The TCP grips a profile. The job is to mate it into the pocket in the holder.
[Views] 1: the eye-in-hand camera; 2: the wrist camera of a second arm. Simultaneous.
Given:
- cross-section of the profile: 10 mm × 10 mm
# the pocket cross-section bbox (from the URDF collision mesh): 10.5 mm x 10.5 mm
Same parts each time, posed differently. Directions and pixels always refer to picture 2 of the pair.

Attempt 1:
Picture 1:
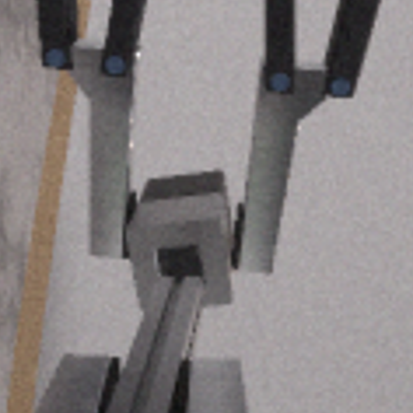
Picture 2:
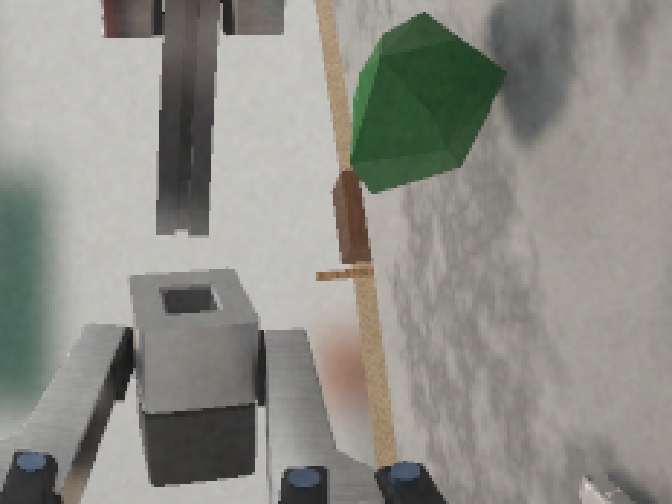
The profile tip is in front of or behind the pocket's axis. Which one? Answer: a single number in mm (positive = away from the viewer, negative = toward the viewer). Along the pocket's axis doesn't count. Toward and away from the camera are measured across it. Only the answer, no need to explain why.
0
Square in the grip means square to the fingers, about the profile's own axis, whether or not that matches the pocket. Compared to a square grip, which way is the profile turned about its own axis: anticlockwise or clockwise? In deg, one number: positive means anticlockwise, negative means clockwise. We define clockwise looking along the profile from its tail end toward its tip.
+1.6

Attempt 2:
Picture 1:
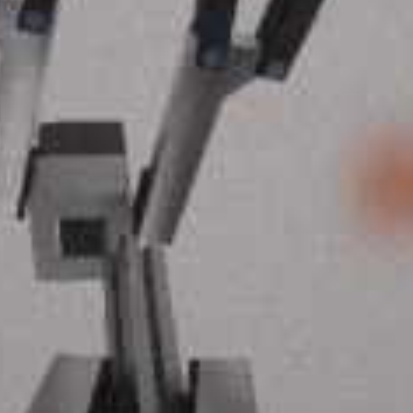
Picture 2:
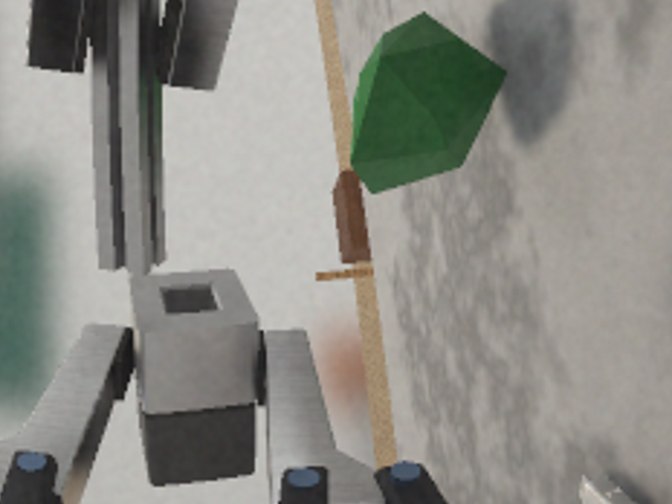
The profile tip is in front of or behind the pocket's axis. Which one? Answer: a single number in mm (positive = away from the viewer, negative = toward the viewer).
-2
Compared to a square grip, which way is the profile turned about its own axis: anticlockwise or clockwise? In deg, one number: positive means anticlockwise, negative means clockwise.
-33.5

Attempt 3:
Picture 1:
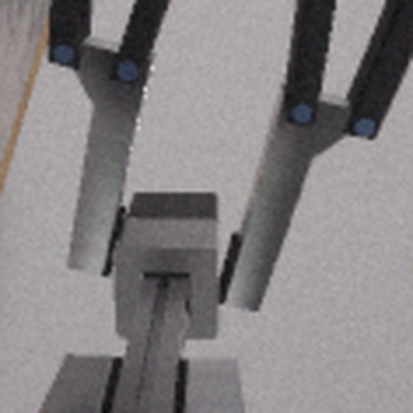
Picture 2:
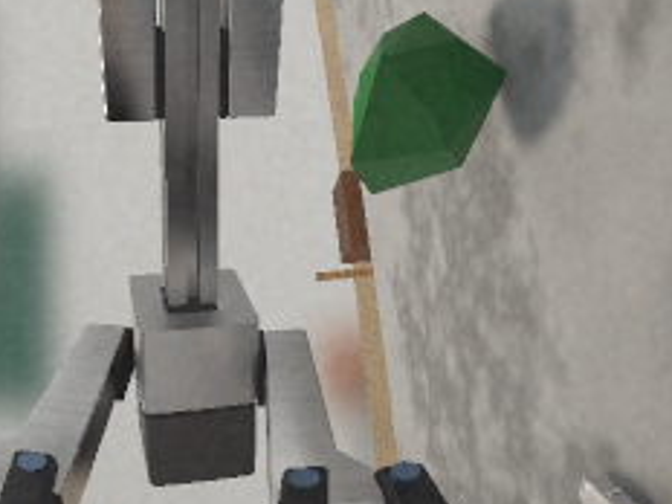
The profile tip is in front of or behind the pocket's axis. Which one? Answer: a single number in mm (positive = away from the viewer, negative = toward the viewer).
0
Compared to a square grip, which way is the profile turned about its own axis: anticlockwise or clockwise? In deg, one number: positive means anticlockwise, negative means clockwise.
0.0

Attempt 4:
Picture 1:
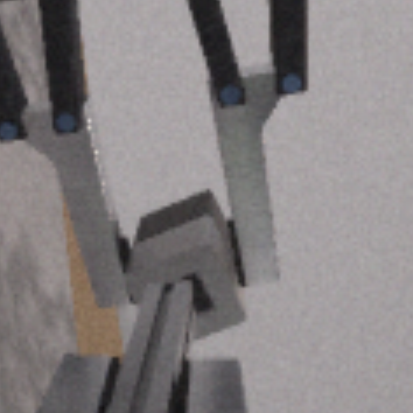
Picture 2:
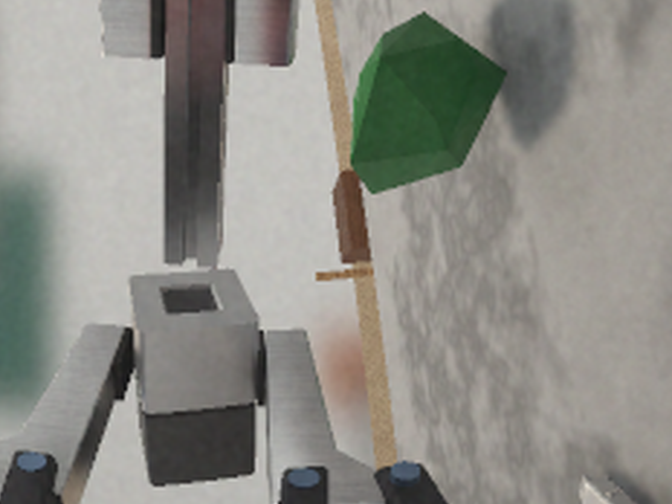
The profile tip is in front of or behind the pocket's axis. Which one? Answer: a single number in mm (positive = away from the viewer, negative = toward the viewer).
-7
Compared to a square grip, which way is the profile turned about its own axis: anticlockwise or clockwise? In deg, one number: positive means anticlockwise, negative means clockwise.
+6.1
